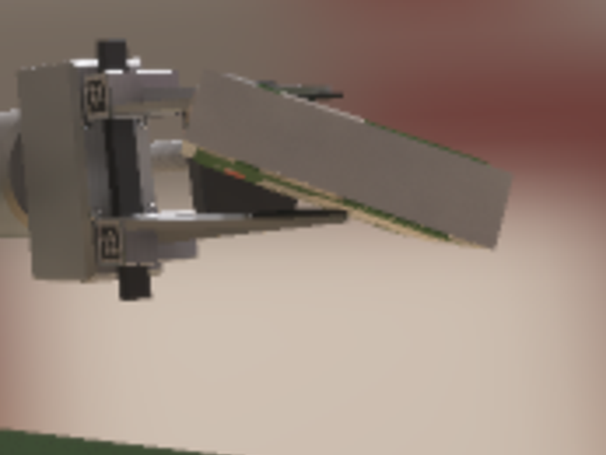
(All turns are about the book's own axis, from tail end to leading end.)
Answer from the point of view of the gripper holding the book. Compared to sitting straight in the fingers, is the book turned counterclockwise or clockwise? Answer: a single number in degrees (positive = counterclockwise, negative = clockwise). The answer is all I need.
23

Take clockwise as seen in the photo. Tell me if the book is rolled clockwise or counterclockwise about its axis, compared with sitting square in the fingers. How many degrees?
23° clockwise
